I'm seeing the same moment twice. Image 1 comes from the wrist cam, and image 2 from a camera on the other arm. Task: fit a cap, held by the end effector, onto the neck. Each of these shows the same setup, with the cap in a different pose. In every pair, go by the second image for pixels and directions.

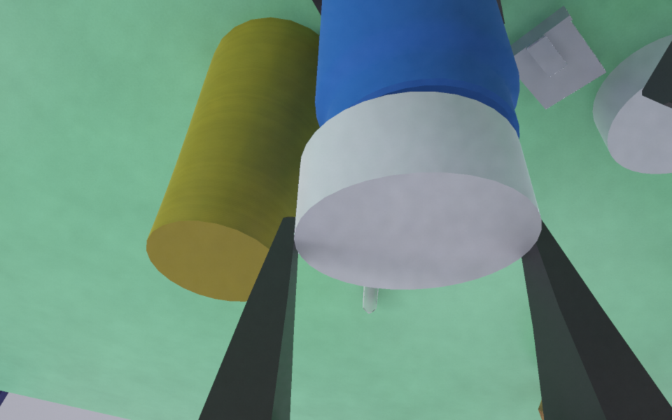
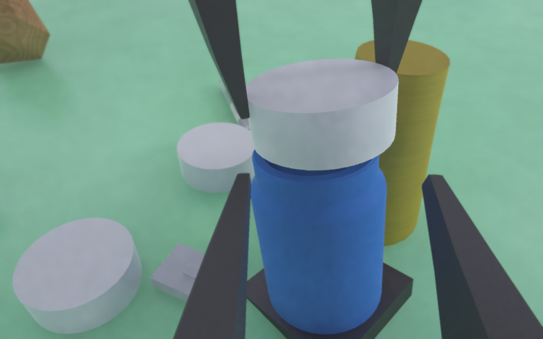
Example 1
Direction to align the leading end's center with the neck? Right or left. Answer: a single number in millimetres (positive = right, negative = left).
-3
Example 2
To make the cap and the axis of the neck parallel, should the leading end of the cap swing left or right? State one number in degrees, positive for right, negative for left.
0
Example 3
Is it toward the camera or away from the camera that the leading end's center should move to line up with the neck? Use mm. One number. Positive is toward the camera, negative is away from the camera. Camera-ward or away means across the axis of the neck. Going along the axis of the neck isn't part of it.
+1
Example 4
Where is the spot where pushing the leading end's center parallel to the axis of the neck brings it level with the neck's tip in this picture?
(322, 145)

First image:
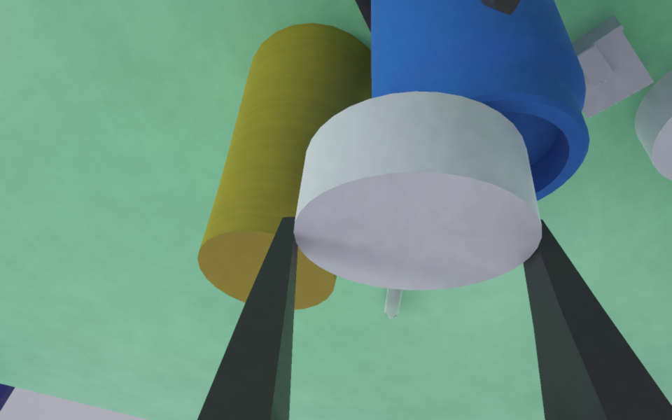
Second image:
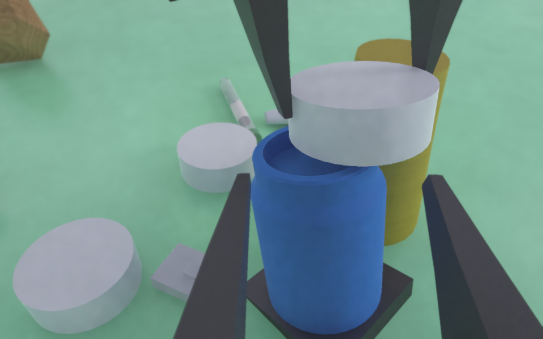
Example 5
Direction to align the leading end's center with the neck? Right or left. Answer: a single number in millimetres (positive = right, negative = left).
-16
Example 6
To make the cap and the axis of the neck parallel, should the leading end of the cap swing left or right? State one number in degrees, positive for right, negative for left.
+3
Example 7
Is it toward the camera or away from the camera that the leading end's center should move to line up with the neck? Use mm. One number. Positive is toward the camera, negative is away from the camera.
+6
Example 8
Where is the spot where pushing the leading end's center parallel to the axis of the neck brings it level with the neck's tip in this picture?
(357, 137)
